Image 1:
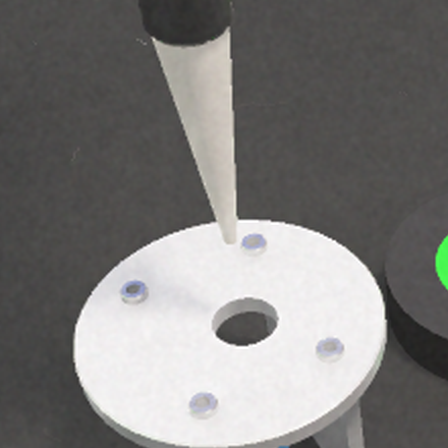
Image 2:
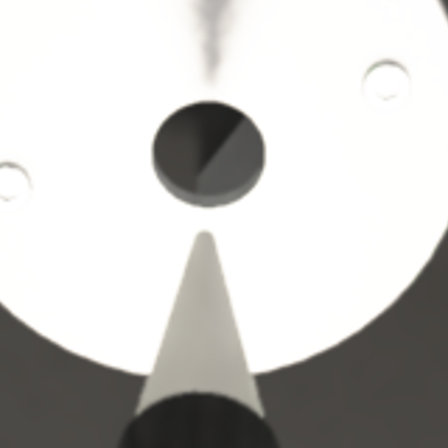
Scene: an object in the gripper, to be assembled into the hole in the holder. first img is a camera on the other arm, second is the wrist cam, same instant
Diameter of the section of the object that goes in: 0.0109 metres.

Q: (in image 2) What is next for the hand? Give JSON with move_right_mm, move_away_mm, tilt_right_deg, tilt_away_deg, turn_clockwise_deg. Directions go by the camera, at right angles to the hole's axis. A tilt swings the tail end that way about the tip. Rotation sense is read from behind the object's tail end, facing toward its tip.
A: {"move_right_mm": 0.2, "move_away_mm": -0.4, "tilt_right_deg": 0, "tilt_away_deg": 0, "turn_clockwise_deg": 0}
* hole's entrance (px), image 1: (245, 321)
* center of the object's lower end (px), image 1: (230, 240)
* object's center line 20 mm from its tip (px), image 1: (212, 143)
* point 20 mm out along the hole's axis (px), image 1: (228, 237)
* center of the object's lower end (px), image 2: (204, 239)
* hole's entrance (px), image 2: (208, 155)
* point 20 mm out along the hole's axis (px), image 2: (206, 236)
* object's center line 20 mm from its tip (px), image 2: (201, 336)
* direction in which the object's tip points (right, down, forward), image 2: [-0.01, -0.44, 0.90]
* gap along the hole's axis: 19.7 mm
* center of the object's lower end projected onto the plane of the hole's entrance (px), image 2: (206, 159)
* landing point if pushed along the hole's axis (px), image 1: (246, 322)
